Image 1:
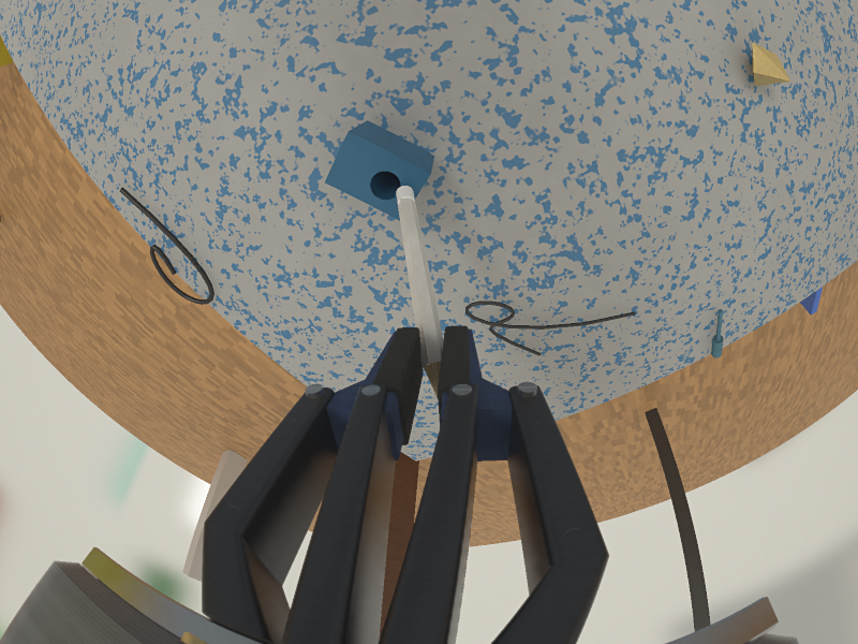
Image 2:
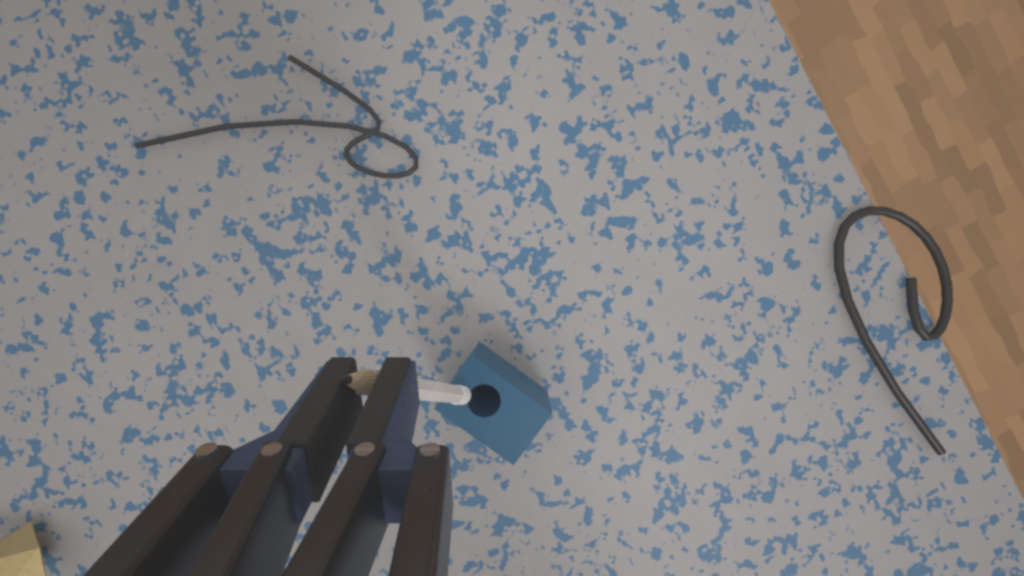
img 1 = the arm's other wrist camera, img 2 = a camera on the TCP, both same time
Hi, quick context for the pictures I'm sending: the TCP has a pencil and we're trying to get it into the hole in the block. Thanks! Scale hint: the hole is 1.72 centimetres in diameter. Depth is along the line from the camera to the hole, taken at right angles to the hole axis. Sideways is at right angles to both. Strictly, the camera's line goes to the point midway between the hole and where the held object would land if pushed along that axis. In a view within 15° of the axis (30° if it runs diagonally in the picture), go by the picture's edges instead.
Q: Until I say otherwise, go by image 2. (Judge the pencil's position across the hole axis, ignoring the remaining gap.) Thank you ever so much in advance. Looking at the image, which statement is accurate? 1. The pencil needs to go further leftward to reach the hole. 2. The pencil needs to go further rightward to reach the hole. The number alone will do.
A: 2

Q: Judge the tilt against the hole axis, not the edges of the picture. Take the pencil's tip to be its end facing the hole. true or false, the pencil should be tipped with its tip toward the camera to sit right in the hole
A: true

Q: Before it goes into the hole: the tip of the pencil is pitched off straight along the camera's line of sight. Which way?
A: Away from the lens

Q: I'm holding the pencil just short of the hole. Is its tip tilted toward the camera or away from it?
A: Away from the camera.

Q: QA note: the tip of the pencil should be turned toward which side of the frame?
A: Left

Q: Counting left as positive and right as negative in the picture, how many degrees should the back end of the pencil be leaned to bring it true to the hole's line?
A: -15.3°

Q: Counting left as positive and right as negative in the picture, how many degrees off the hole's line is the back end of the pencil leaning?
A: 15.3°
